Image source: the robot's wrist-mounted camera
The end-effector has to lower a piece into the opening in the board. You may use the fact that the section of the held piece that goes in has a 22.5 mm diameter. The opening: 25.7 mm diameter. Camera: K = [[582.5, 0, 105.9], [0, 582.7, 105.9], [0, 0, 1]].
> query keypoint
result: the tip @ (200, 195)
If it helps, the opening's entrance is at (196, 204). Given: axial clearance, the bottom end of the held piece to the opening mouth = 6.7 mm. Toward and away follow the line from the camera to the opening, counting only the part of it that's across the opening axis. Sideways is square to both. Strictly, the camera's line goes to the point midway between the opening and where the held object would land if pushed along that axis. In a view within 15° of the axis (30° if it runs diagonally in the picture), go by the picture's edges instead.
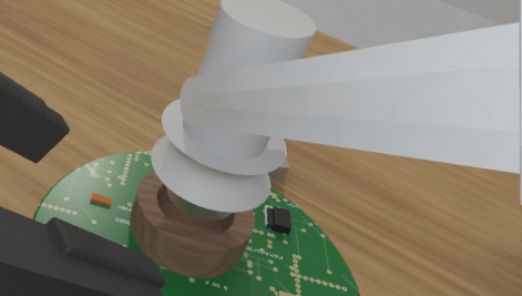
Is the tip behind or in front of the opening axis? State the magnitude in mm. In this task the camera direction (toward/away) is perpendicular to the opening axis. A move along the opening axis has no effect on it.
in front, 3 mm
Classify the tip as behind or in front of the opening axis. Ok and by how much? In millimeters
in front, 3 mm
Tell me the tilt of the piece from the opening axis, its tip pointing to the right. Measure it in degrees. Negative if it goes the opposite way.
0
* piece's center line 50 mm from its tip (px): (251, 58)
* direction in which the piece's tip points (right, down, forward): [-0.18, 0.81, 0.55]
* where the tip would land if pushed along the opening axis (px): (194, 211)
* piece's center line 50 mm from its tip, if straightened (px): (251, 58)
